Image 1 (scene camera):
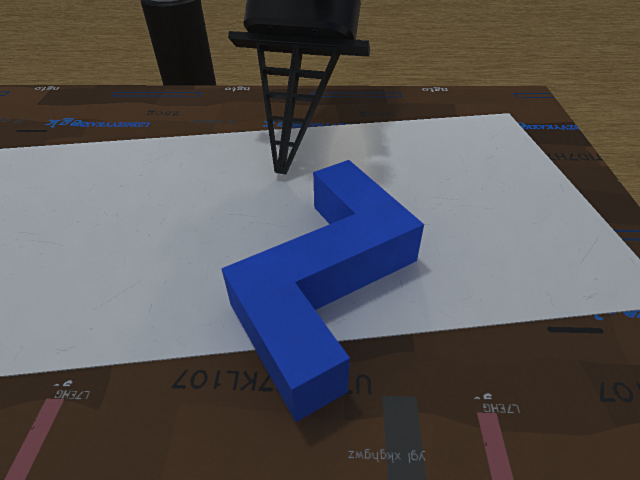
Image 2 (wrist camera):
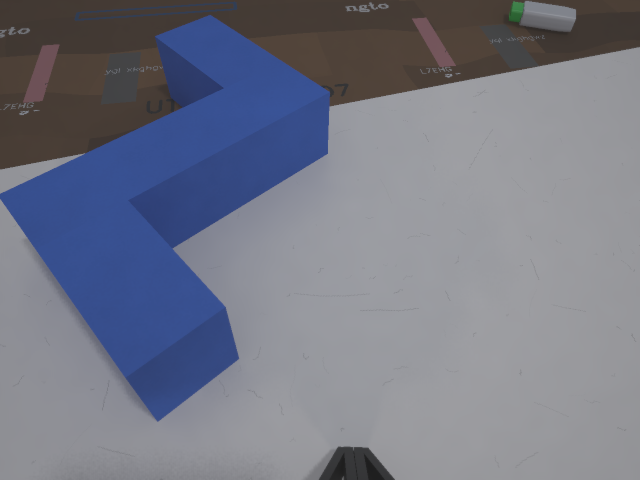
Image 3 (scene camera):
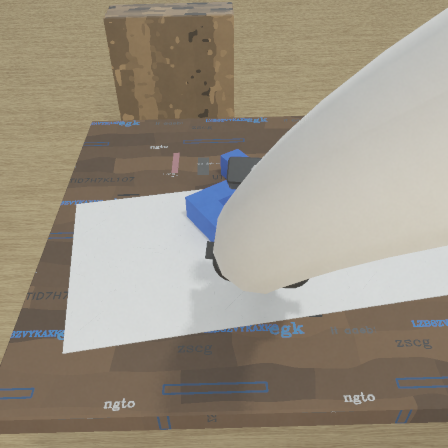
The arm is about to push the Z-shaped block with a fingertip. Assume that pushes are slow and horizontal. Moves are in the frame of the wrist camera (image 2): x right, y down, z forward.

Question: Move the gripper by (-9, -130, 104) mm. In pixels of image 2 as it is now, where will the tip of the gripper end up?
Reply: (319, 94)

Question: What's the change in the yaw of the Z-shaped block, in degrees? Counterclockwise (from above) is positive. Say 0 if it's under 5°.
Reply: 15

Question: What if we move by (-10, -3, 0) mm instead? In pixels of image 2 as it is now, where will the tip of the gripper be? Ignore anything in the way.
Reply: (316, 447)
